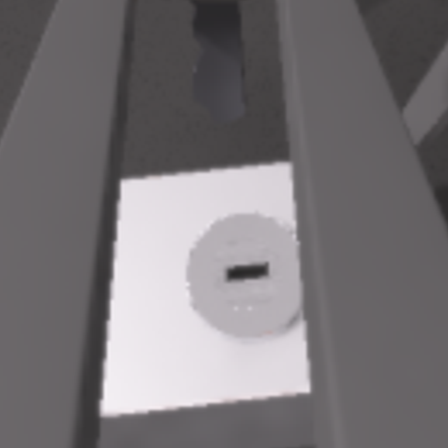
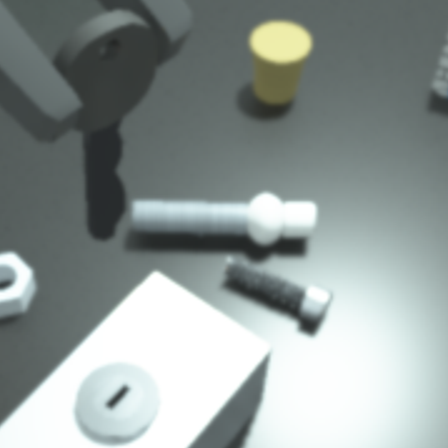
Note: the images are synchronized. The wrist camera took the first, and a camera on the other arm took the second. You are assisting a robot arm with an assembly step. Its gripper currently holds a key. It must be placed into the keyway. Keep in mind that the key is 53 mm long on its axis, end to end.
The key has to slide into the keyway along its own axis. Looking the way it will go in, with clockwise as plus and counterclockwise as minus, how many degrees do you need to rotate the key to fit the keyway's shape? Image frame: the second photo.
-13°

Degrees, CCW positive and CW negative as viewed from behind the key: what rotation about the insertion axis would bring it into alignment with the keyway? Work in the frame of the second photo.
13°

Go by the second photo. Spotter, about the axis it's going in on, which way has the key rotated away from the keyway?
Clockwise

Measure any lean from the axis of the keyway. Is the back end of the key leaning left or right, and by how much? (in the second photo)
Right, 4°

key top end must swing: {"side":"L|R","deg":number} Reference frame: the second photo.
{"side":"L","deg":4}

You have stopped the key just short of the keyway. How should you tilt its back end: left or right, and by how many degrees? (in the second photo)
Left, 4°

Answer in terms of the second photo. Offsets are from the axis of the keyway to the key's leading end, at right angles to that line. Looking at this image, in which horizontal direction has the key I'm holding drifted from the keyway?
To the right.

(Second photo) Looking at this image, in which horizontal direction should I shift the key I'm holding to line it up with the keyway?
To the left.

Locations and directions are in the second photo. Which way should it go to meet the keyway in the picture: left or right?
Left

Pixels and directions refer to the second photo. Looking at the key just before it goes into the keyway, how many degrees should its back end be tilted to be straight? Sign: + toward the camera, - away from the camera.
-3°

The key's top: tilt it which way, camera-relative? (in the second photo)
Away from the camera.

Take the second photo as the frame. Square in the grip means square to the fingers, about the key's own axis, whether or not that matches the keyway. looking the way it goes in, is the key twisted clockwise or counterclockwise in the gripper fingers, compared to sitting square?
clockwise

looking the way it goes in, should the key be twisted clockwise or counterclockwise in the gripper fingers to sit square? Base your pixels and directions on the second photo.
counterclockwise

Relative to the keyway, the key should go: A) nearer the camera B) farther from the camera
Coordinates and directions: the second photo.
A

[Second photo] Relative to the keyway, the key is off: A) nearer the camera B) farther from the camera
B

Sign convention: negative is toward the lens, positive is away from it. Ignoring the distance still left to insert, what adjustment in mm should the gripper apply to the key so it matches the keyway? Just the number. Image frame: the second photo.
-2.9
